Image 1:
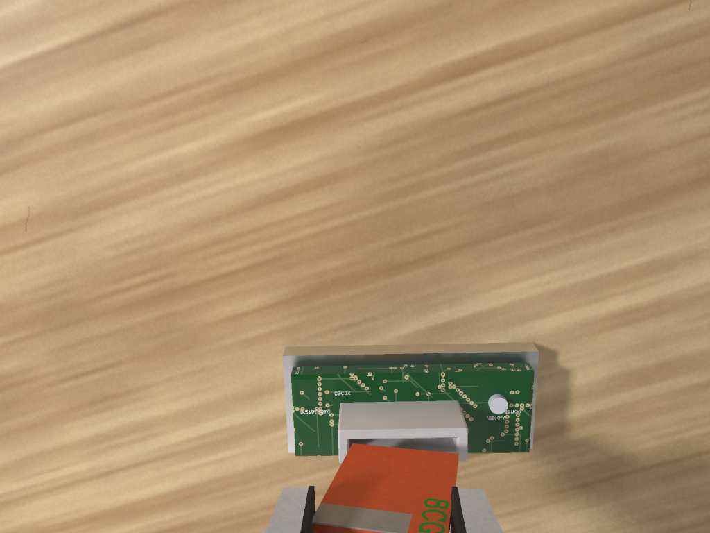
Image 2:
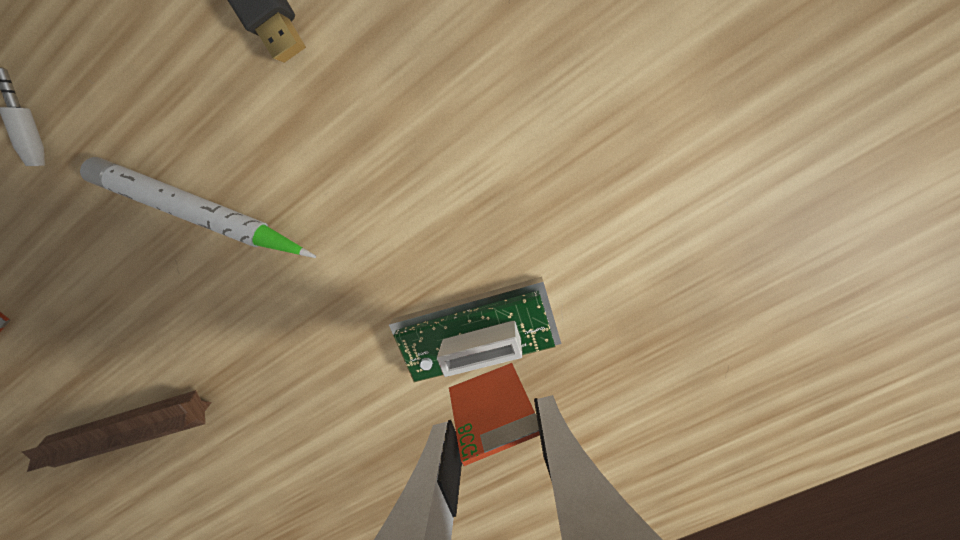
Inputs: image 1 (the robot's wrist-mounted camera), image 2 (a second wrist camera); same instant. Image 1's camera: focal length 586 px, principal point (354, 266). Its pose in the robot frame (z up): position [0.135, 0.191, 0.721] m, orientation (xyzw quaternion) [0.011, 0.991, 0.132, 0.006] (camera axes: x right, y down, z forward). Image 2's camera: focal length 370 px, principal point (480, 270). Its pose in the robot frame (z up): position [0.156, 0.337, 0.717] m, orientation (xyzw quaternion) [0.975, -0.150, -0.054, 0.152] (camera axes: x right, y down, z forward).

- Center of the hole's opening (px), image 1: (403, 446)
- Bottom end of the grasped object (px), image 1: (404, 452)
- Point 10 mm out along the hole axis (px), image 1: (406, 471)
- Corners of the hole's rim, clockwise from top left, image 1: (349, 440), (457, 438), (456, 452), (349, 454)
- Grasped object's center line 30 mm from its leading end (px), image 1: (379, 529)
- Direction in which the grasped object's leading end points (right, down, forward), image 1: [0.23, -0.15, 0.96]
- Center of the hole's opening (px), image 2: (479, 358)
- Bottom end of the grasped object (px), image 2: (481, 376)
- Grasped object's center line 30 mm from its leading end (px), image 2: (501, 442)
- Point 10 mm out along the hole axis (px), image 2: (477, 373)
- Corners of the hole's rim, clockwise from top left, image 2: (445, 362), (510, 345), (513, 353), (448, 370)
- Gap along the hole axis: 7 mm
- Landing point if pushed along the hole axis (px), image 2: (482, 365)
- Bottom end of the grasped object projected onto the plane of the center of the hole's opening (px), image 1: (402, 434)

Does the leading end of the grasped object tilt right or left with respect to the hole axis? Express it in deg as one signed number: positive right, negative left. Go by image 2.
-14

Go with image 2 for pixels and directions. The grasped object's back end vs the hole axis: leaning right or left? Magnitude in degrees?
Right, 14 deg

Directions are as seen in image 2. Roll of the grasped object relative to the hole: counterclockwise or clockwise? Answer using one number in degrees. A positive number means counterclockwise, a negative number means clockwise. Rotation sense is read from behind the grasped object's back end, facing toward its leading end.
0

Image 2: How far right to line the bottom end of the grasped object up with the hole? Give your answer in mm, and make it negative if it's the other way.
-1

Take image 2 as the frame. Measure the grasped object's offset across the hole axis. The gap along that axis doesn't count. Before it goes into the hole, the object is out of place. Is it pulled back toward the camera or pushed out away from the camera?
Pushed out

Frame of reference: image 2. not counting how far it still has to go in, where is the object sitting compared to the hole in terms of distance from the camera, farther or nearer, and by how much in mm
farther, 3 mm

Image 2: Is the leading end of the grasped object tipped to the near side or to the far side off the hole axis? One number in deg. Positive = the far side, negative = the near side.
-1
